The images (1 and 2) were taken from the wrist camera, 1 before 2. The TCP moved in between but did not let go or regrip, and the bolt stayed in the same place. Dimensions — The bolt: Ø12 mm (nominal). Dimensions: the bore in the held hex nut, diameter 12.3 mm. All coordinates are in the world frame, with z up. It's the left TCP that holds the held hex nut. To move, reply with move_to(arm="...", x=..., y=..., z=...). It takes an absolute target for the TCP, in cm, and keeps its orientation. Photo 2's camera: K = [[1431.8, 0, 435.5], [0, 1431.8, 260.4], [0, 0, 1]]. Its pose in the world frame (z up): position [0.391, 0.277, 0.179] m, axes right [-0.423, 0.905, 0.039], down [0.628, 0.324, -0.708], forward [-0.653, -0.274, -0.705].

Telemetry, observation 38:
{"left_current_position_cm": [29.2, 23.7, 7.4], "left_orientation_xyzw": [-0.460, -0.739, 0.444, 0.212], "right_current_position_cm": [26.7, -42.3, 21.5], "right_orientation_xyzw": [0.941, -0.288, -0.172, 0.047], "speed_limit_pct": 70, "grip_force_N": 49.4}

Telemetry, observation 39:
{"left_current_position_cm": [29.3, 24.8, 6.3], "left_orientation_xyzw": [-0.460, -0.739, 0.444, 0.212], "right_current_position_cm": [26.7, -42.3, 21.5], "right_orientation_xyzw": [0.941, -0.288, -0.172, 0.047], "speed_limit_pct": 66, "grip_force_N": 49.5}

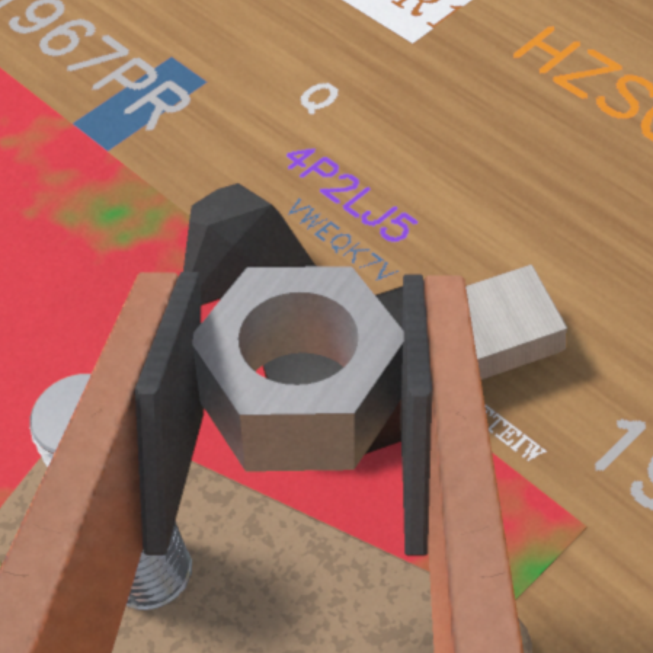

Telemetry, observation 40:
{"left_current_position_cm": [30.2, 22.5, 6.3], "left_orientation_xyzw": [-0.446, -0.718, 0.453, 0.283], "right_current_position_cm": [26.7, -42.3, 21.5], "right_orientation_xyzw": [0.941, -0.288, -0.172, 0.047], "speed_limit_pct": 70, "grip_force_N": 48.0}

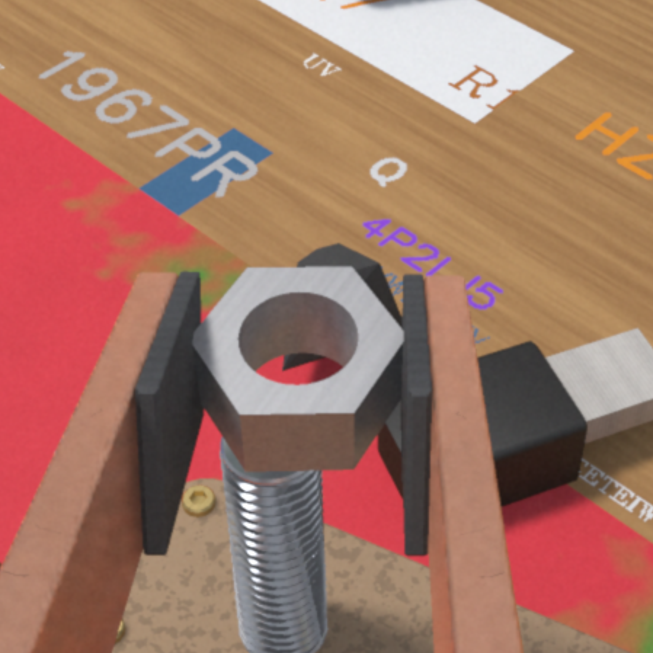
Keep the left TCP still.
move_to(arm="left", x=30.2, y=22.5, z=6.3)
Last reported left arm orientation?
[-0.446, -0.718, 0.453, 0.283]
